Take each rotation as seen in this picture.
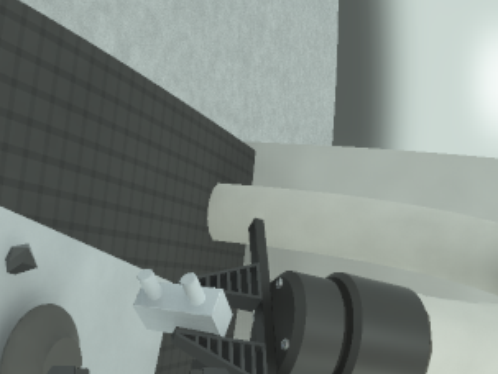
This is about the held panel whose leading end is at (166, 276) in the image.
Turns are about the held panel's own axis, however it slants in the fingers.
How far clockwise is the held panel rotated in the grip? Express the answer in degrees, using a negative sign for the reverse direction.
20
